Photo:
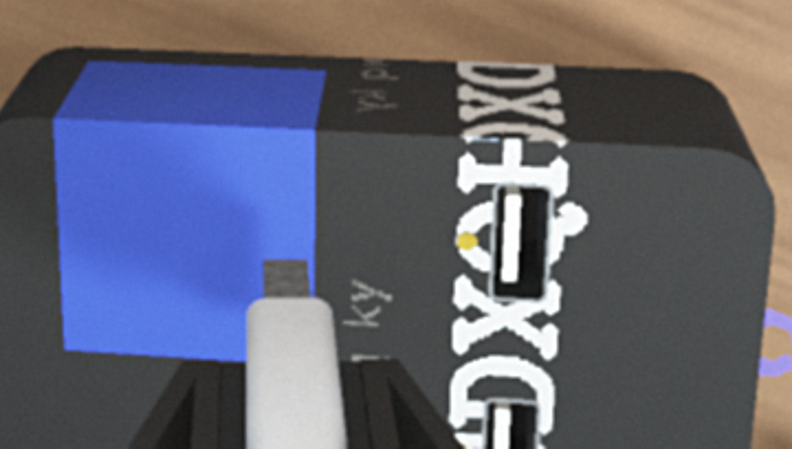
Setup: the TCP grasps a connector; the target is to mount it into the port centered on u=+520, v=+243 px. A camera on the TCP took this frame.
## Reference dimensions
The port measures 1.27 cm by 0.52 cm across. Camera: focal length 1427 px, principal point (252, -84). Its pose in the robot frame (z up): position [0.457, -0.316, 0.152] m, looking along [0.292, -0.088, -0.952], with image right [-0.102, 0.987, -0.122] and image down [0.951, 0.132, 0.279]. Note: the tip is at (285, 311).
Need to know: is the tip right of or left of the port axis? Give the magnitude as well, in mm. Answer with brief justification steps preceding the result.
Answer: Tip at (285, 311), port at (520, 243)
Gap along the axis ≈ 5.6 mm
Pushed straight in, it lands at (290, 282)
Its miss has a component of 228.1 px left
Scale that way ≈ 9.79 px/mm
Offset = 228.1 / 9.79 = 23.3 mm
=> Left, 23.3 mm
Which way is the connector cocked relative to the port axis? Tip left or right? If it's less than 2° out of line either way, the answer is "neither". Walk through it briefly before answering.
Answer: Tip at (285, 311)
20 mm back along its center line: (291, 432)
If it were straight, that would be at (262, 435)
The difference has a component of 29.0 px right
At about 11.43 px/mm, that's 29.0 / 11.43 = 2.5 mm
Its back end leans asin(2.5 / 20) = 7° that way, so its tip points left
=> Left
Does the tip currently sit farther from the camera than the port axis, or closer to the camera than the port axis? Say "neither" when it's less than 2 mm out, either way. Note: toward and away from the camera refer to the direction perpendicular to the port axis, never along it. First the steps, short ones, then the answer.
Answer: Tip at (285, 311), port at (520, 243)
Gap along the axis ≈ 5.6 mm
Pushed straight in, it lands at (290, 282)
Its miss has a component of 54.4 px farther from the camera
Scale that way ≈ 8.67 px/mm
Offset = 54.4 / 8.67 = 6.3 mm
=> Farther
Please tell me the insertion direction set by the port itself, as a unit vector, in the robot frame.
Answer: [0.00, 0.00, -1.00]
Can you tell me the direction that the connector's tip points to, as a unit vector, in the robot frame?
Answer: [0.03, -0.12, -0.99]
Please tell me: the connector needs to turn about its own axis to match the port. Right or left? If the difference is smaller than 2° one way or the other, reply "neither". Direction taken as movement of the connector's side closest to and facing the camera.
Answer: neither
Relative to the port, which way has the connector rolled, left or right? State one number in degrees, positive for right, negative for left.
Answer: 0
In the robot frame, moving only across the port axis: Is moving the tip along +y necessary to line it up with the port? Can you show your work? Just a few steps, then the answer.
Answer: Move right ≈ 23.3 mm, along [-0.10, 1.00, 0.00]
Move farther from the camera ≈ -6.3 mm, along [1.00, 0.10, 0.00]
y: 23.3 × 1.0 + -6.3 × 0.1 = 22.7 mm
=> Yes
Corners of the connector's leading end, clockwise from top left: (262, 257), (308, 257), (307, 363), (263, 363)
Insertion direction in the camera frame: [0.12, -0.28, 0.95]
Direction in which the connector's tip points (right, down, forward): [0.00, -0.26, 0.96]
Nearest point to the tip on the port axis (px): (524, 271)
